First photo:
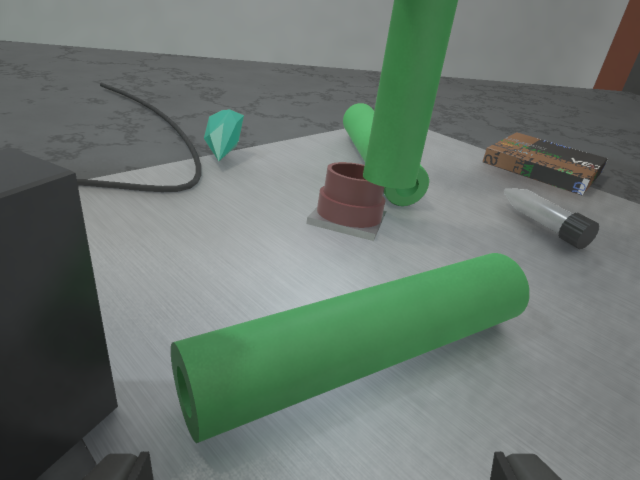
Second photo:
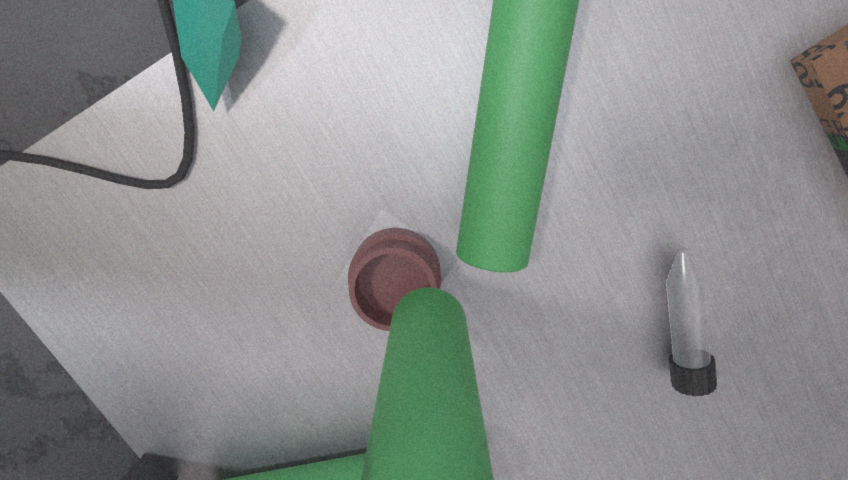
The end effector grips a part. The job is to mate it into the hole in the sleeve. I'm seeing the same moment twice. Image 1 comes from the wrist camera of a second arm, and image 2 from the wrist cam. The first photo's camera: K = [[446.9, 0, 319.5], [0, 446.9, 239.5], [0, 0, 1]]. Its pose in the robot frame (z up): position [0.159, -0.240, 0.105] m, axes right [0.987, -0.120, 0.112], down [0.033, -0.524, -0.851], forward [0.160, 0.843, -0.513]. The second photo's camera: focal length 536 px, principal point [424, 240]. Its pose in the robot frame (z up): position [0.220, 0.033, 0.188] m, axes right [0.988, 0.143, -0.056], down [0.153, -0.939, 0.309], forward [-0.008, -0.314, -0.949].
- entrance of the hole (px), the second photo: [392, 290]

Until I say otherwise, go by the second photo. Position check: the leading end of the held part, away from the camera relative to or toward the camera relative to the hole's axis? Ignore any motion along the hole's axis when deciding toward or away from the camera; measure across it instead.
away

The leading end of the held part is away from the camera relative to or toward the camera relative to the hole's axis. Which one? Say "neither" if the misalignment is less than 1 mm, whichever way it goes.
away
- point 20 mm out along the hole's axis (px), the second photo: [388, 311]
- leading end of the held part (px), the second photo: [428, 322]

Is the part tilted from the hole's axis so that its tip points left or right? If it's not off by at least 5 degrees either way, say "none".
none
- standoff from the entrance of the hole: 0.3 mm
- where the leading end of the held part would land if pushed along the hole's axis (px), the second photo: [428, 322]
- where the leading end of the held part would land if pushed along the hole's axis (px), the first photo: [388, 180]
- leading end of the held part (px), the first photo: [389, 179]
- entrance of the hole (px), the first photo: [356, 171]
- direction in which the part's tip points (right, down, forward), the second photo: [0.01, -0.22, 0.97]
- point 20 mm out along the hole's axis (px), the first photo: [364, 130]
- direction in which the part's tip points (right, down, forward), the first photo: [-0.13, 0.90, 0.43]
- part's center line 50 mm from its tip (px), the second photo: [428, 399]
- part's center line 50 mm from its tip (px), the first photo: [411, 67]

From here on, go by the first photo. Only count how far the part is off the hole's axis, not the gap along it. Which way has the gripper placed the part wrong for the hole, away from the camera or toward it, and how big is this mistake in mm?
Toward the camera, 5.1 mm.

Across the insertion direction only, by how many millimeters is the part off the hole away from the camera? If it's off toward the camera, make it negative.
-5.1 mm
